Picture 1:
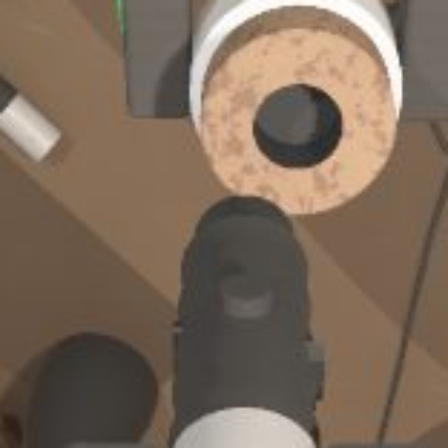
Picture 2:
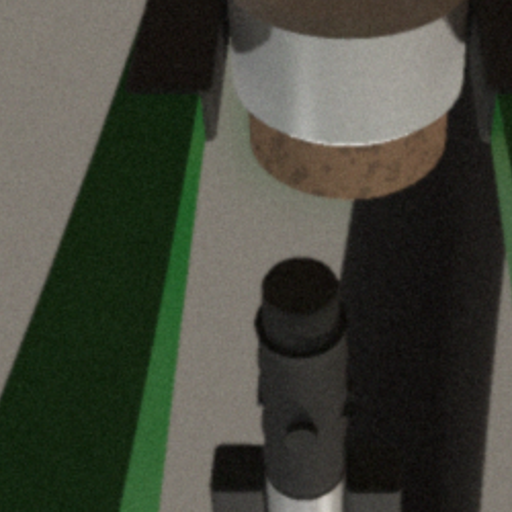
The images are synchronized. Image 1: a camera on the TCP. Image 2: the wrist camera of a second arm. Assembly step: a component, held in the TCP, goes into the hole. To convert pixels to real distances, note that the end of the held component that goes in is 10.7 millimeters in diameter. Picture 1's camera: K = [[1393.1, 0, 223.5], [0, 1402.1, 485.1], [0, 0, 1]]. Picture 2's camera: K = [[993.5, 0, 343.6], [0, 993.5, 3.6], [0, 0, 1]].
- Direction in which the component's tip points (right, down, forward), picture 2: [0.00, -0.85, -0.52]
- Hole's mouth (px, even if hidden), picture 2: (347, 135)

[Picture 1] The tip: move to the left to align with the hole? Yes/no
No

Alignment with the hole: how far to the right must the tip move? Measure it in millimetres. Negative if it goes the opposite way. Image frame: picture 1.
+6.4
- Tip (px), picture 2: (299, 284)
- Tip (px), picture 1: (244, 238)
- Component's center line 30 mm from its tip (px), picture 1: (244, 404)
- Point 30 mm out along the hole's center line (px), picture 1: (306, 252)
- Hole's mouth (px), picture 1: (298, 127)
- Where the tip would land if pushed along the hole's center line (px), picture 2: (294, 132)
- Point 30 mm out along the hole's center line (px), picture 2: (347, 306)
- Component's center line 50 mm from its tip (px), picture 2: (307, 502)
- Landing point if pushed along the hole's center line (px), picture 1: (244, 131)
